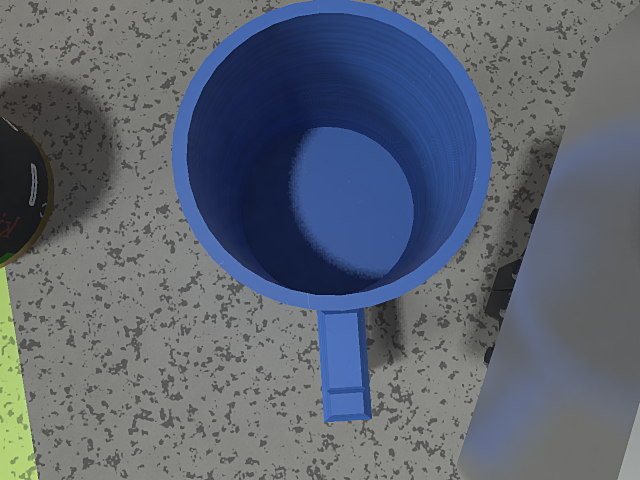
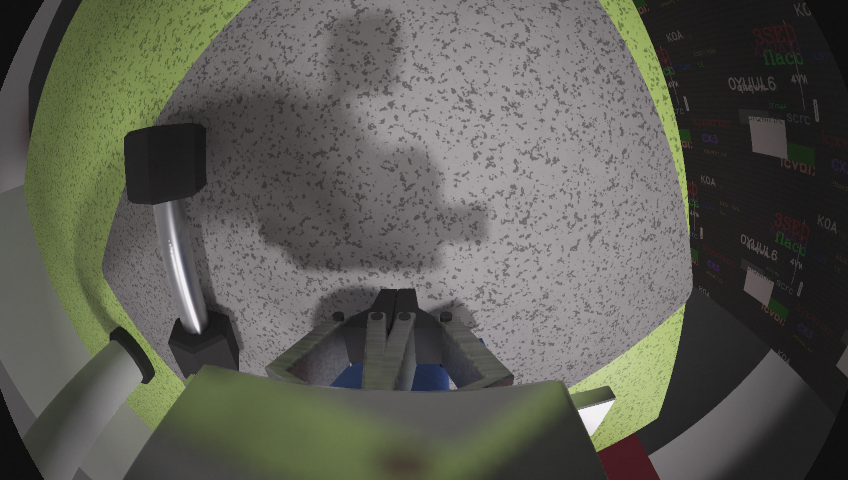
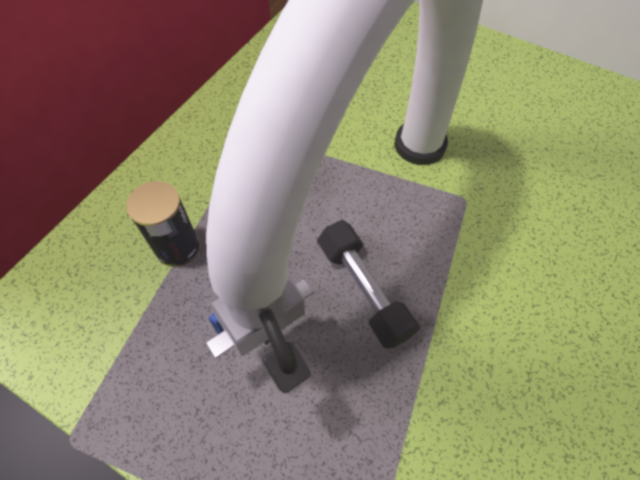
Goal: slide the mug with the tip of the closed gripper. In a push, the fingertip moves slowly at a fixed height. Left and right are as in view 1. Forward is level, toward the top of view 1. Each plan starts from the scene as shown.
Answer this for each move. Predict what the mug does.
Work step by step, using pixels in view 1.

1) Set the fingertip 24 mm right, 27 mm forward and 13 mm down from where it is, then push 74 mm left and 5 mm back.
Center of mass: [329, 211]
Path: [570, 222] to [361, 236]
Looking along the push, its line passes 8 mm left of the center of mass.
Pushing on the left turns it clockwise.
Answer: It slides, and turns clockwise by about 10° (seen from above).

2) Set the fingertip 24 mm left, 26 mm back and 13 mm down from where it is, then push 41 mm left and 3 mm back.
Center of mass: [329, 211]
Path: [436, 376] to [315, 384]
Looking along the push, its line passes 57 mm left of the center of mass.
Pushing on the left turns it clockwise.
Answer: It slides, and turns clockwise by about 25° (seen from above).
